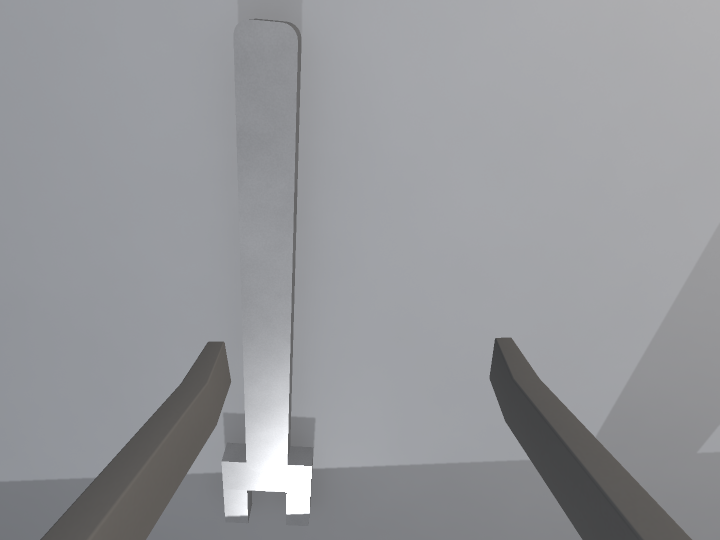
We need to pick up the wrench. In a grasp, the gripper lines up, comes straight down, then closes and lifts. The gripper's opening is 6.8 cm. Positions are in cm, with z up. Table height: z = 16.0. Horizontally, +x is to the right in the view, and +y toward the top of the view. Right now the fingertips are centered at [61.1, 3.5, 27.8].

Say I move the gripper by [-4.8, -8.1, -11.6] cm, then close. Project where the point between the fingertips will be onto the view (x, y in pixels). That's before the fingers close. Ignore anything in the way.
[269, 346]

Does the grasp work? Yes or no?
Yes
